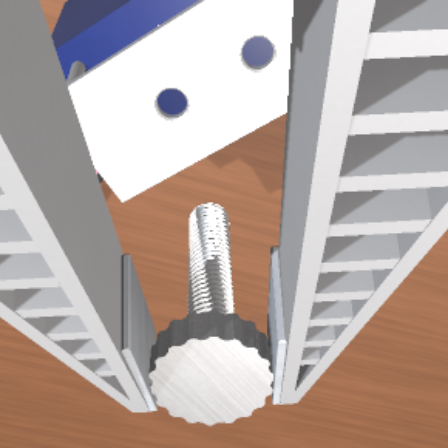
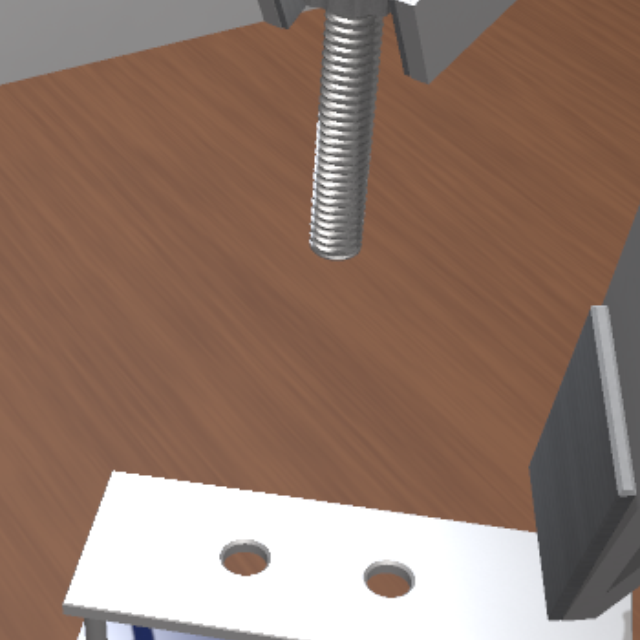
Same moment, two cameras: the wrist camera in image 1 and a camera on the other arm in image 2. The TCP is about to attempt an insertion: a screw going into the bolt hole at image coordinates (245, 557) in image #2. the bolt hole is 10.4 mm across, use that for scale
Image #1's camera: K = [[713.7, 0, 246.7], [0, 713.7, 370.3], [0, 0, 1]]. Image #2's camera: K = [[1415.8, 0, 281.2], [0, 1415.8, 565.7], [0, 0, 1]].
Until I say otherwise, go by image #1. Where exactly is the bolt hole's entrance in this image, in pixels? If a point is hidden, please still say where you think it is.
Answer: [172, 104]

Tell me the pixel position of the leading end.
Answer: [209, 219]

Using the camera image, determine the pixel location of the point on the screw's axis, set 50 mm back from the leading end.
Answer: [211, 358]

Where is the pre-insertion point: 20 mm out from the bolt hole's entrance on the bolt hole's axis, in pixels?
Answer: [170, 131]

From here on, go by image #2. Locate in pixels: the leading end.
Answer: [335, 246]

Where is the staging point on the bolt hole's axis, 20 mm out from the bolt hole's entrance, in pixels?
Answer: [247, 493]

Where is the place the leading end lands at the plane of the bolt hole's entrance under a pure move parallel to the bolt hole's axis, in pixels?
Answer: [309, 562]

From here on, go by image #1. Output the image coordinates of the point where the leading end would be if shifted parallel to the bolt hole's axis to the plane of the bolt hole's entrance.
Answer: [206, 79]

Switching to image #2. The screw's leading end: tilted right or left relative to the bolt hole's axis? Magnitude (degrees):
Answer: 0.0°

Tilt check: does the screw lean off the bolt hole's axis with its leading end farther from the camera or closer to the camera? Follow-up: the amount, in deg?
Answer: 0.0°

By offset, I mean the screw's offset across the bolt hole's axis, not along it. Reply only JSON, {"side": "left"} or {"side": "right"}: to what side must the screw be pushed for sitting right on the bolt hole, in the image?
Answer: {"side": "left"}

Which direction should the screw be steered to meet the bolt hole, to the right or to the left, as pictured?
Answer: It should be steered to the left.

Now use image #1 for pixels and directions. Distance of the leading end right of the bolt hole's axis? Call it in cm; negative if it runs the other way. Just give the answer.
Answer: 1.14
